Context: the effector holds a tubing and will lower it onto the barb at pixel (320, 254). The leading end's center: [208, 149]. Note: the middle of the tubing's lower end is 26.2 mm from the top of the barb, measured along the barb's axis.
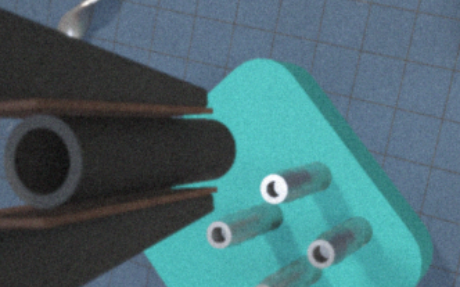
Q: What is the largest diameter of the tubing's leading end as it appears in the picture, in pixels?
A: 62
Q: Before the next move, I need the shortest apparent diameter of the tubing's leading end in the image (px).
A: 56
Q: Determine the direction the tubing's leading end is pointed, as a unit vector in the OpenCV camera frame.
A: [0.27, -0.03, 0.96]
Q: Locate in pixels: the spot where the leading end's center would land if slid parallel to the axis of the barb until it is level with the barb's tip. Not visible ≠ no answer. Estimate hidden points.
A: [267, 142]
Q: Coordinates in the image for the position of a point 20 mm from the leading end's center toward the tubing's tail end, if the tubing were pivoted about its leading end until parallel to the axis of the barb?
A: [145, 157]
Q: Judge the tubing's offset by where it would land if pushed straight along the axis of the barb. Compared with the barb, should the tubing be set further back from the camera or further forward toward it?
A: Further forward
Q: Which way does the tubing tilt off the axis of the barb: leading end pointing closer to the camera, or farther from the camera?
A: farther
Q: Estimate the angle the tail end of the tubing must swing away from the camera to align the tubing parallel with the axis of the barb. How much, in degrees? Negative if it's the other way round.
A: 1.9
